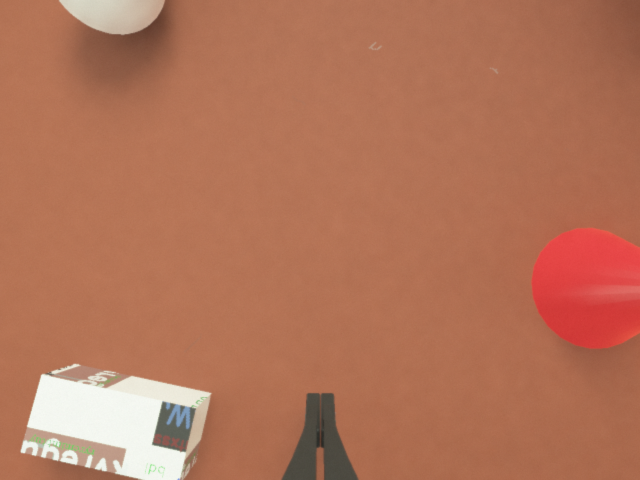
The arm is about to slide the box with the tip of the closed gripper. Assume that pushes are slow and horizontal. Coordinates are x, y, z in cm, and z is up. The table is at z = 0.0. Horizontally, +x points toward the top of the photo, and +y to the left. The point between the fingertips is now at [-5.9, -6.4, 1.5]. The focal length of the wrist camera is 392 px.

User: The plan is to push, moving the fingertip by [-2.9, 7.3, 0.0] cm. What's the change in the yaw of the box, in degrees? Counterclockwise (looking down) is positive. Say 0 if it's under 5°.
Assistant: -30

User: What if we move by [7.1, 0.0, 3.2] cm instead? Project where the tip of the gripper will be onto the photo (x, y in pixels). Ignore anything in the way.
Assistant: [320, 208]

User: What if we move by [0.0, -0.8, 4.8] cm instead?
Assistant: [349, 452]

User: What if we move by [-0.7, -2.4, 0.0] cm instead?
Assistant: [380, 420]

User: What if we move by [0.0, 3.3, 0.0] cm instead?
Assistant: [235, 401]

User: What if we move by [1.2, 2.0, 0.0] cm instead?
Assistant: [271, 370]
